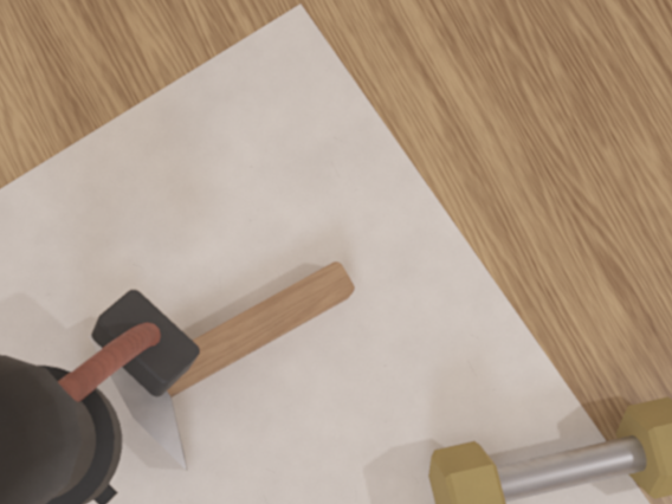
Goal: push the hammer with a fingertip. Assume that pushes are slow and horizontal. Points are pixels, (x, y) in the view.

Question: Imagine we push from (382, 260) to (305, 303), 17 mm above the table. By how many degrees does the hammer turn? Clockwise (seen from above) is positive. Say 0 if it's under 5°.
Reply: 0
